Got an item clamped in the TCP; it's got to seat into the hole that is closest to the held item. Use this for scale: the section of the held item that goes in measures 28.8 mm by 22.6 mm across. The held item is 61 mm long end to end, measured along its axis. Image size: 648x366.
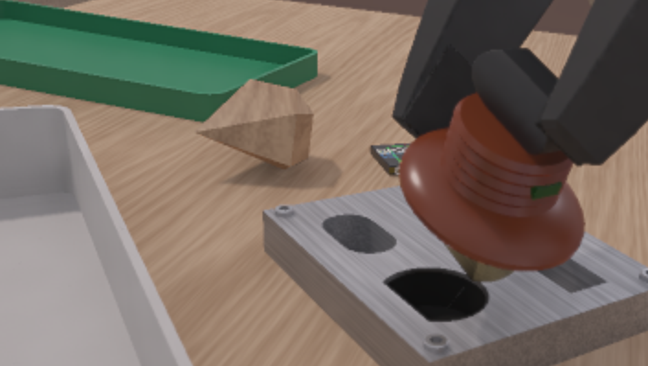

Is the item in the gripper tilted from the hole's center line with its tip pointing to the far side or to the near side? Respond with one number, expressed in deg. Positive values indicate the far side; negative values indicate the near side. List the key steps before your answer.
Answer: If it were straight, the item would be seen about 64° from end-on
It's seen about 49° from end-on
Its tail end leans 64 - 49 = 15° to the near side, so its tip points to the far side
Final answer: +15
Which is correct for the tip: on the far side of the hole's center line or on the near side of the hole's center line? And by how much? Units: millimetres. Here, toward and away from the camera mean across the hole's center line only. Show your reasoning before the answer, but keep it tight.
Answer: Tip at (473, 248), hole at (434, 293)
Gap along the axis ≈ 13.2 mm
Pushed straight in, it lands at (469, 287)
Its miss has a component of 8.3 px to the far side
Scale that way ≈ 1.64 px/mm
Offset = 8.3 / 1.64 = 5.1 mm
Final answer: Far side, 5.1 mm
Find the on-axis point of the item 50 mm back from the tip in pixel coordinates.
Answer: (525, 107)
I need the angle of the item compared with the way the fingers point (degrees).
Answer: 54°
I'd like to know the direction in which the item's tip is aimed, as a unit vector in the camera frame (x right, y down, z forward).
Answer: [-0.28, 0.71, 0.65]
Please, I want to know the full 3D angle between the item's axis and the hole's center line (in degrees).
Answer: 20°
